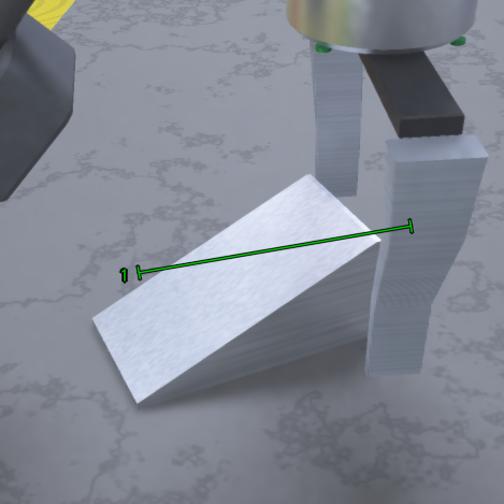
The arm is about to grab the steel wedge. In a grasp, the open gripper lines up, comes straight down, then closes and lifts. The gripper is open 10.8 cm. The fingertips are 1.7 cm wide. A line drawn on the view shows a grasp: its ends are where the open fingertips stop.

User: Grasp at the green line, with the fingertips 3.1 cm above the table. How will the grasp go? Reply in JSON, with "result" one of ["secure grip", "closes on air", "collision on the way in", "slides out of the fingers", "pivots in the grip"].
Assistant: {"result": "slides out of the fingers"}
